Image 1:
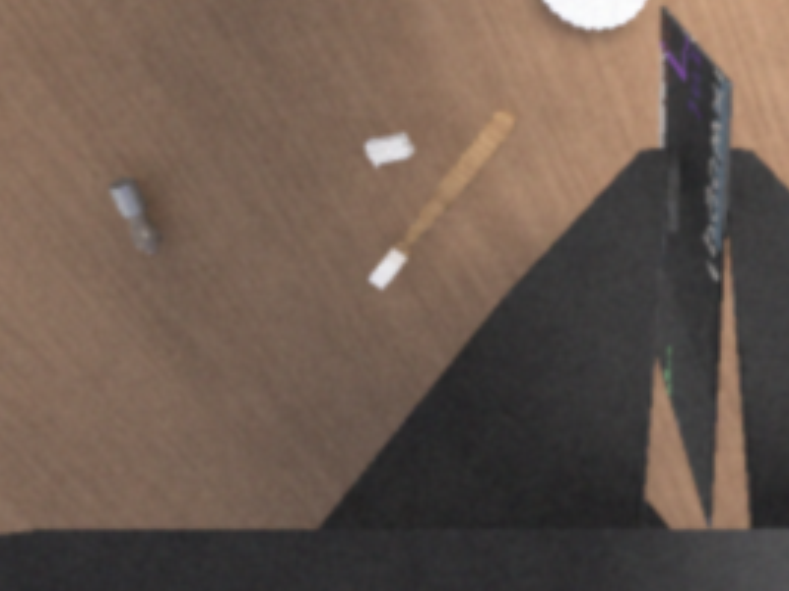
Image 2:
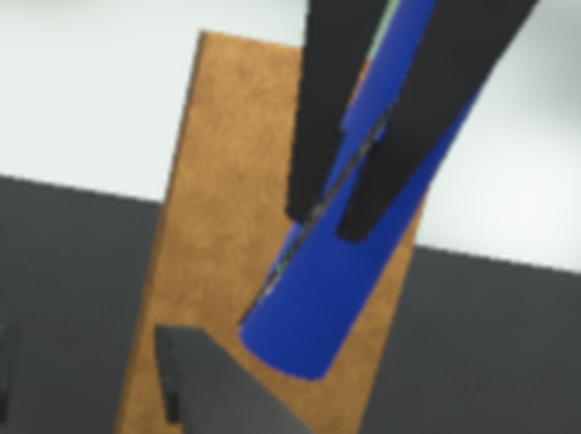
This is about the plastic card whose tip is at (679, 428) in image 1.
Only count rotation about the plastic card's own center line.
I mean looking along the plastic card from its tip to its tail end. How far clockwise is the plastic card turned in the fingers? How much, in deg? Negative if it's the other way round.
13

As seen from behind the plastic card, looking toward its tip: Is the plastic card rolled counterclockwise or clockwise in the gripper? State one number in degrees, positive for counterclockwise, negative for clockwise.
13

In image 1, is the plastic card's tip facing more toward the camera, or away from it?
away

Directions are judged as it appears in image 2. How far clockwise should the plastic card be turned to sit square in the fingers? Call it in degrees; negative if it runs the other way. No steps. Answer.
-13

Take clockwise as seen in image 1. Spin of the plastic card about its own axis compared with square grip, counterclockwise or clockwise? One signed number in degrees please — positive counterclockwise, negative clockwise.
13
